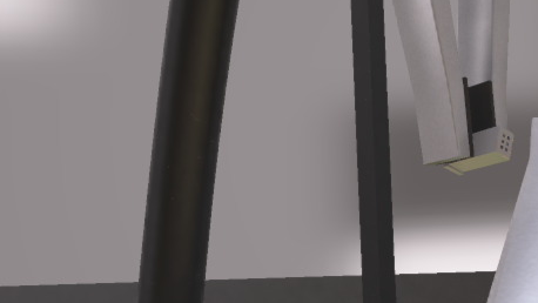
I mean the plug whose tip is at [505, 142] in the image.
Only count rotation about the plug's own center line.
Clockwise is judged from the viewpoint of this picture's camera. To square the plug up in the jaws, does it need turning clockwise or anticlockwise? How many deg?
23° anticlockwise
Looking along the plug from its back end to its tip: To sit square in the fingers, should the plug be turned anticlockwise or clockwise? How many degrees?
23° clockwise
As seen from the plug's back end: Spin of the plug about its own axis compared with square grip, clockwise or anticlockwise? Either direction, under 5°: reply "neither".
Anticlockwise
